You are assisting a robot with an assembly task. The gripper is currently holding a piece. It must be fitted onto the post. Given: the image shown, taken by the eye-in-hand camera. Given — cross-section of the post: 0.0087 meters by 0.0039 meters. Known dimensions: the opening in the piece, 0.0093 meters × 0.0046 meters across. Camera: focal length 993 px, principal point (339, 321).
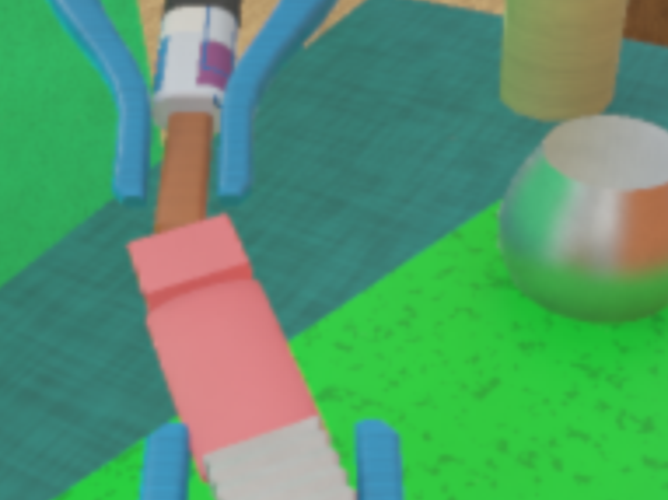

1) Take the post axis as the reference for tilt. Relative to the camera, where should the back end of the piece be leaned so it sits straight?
Away from the camera

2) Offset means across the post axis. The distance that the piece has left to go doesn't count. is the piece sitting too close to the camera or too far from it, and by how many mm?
too close to the camera, 12 mm

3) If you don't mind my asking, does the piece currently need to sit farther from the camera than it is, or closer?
farther

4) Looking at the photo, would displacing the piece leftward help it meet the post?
Yes

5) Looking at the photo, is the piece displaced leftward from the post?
No

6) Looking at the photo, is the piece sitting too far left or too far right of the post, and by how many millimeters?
Too far right, 1 mm

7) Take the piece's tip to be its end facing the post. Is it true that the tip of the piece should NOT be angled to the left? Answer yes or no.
yes
